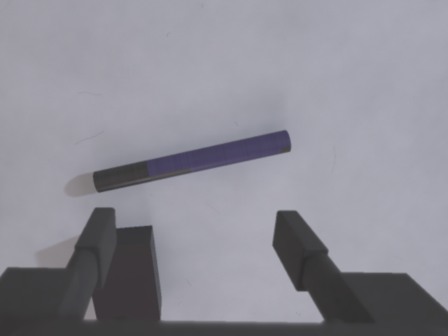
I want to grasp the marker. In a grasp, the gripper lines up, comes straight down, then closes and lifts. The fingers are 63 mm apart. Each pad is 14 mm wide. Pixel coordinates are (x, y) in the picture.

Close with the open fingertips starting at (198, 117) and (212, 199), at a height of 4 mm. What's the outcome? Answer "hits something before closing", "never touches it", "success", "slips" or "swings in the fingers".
success
